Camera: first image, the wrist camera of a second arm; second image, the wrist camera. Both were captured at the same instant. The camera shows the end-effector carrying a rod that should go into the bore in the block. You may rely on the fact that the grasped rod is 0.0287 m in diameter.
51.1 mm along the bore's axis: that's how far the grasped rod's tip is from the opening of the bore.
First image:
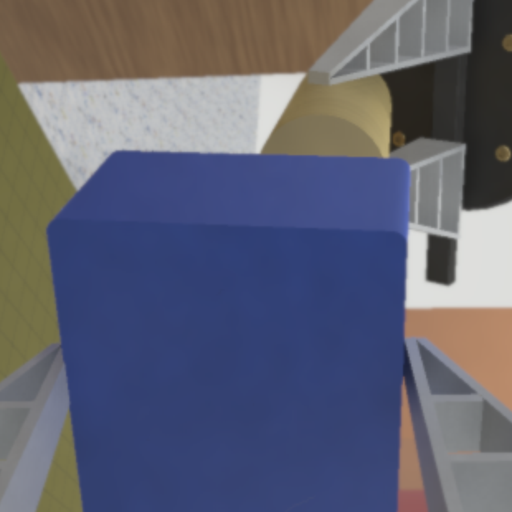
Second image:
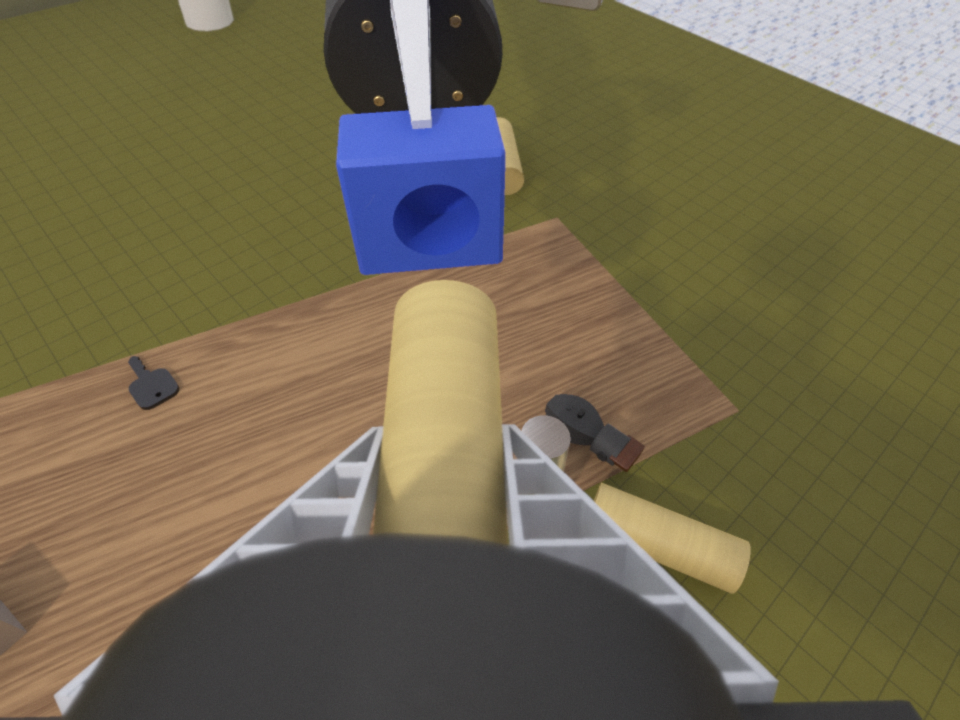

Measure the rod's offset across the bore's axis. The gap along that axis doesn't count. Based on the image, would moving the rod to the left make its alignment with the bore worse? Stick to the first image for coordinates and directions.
No
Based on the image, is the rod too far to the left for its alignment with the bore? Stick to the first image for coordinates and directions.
No
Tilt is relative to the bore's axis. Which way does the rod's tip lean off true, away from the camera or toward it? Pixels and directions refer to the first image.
Toward
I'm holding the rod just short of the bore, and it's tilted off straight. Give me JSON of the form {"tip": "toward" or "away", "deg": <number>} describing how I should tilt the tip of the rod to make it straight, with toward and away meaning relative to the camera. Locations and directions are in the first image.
{"tip": "away", "deg": 5.5}
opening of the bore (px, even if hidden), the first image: (255, 284)
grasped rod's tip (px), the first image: (320, 180)
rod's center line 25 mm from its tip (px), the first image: (328, 152)
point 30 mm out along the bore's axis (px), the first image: (279, 215)
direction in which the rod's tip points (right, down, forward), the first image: [-0.11, 0.32, -0.94]
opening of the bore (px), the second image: (436, 221)
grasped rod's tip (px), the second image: (445, 316)
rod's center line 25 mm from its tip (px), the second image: (444, 389)
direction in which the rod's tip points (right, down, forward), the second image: [-0.02, -0.78, 0.63]
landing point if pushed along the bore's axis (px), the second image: (434, 207)
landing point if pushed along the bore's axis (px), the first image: (291, 288)
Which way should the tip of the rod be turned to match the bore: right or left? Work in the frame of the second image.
Left
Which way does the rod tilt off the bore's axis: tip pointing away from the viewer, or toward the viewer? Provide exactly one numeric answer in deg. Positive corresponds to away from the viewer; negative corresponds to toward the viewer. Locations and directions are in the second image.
-0.8
